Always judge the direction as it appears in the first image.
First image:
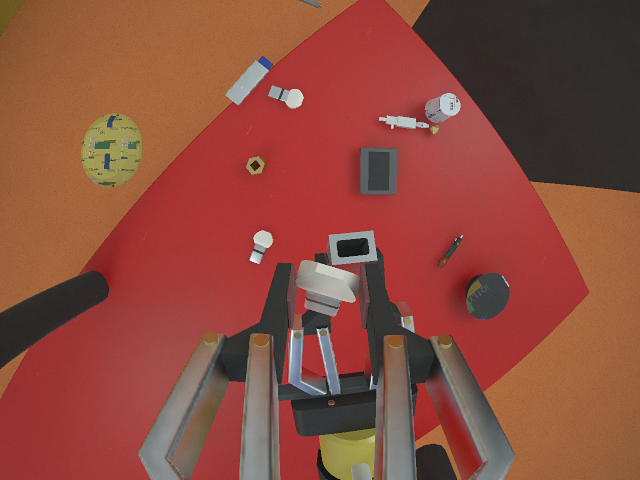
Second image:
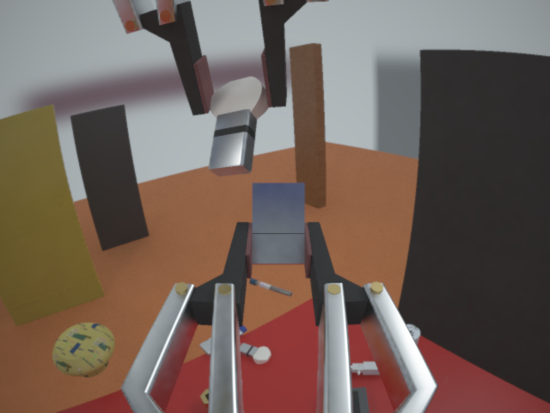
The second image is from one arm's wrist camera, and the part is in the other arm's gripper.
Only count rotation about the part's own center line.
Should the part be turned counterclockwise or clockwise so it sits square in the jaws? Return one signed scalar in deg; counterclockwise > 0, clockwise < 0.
15.6

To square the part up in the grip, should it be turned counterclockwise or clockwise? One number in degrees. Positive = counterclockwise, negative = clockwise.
15.6

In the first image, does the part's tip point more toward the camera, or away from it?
Away
